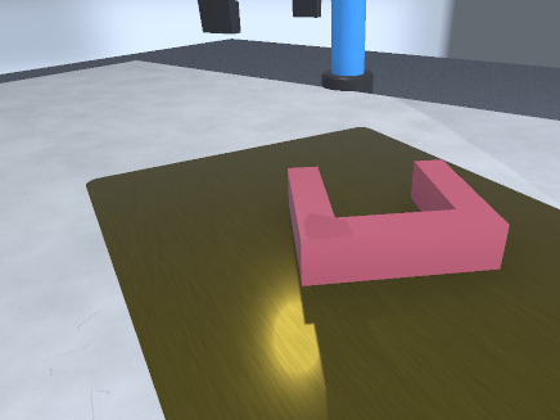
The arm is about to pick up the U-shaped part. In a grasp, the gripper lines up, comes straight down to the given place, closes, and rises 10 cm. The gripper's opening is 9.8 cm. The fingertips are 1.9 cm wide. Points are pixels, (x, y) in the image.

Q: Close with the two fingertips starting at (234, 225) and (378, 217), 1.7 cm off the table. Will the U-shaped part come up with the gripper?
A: Yes
